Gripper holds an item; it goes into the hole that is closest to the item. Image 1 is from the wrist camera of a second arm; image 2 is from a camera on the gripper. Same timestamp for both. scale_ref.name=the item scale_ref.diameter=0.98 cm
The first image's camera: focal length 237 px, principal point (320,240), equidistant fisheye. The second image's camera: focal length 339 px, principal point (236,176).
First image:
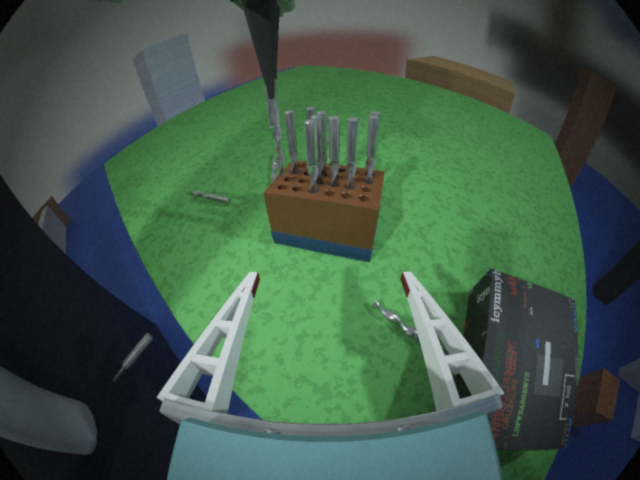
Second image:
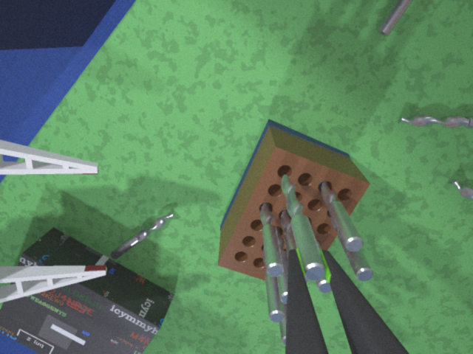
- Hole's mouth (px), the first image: (282,186)
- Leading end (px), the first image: (281,175)
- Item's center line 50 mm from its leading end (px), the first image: (275,125)
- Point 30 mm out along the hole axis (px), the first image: (279,159)
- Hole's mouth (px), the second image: (284,172)
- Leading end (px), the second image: (287,180)
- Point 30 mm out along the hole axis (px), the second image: (290,192)
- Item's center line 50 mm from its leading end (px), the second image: (299,221)
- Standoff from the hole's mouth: 13.3 mm
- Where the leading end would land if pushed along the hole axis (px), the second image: (284,172)
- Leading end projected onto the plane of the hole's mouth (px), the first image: (282,186)
